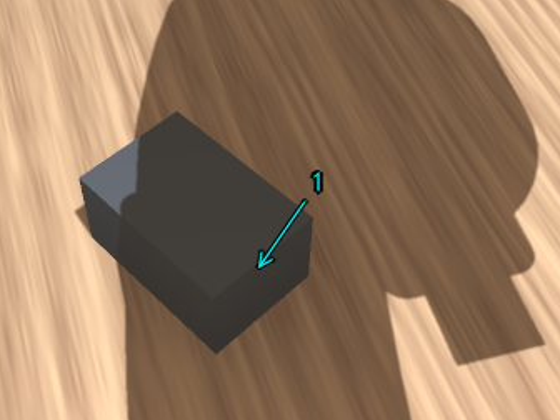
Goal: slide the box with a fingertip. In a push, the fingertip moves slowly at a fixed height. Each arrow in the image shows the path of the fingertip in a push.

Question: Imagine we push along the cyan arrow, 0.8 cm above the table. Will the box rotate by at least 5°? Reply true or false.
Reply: true
